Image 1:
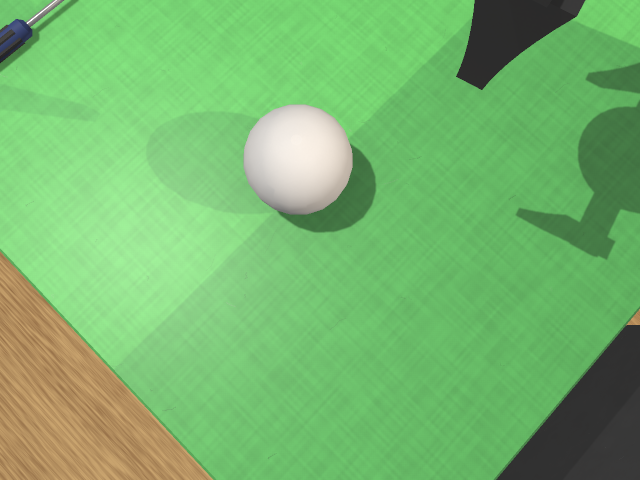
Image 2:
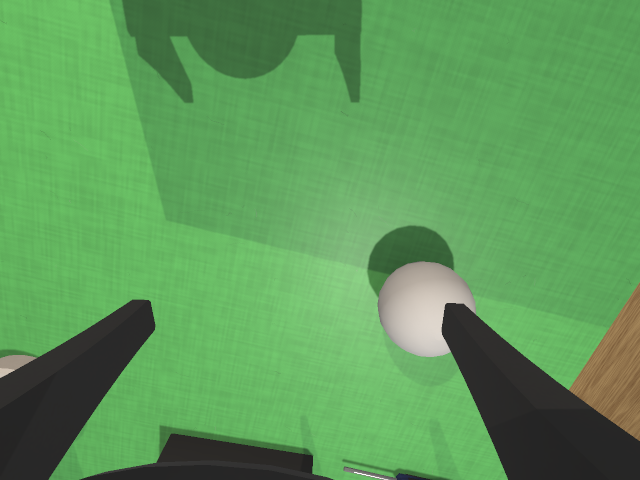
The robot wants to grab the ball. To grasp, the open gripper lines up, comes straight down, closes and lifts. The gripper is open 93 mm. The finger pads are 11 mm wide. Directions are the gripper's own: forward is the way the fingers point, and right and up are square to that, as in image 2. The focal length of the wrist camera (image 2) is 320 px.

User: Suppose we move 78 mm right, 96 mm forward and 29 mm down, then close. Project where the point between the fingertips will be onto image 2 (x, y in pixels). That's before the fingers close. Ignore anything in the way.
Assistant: (437, 271)

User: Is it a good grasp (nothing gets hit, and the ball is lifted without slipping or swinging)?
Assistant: No

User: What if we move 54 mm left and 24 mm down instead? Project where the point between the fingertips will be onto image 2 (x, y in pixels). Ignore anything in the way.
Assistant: (143, 372)

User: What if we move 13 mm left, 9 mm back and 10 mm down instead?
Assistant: (252, 358)

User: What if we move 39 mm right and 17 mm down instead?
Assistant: (413, 361)

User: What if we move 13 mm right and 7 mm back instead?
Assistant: (336, 328)

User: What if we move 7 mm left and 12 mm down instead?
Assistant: (277, 347)

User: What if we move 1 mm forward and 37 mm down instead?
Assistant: (299, 402)

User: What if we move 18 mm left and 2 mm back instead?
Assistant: (238, 317)

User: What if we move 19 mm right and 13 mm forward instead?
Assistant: (351, 295)
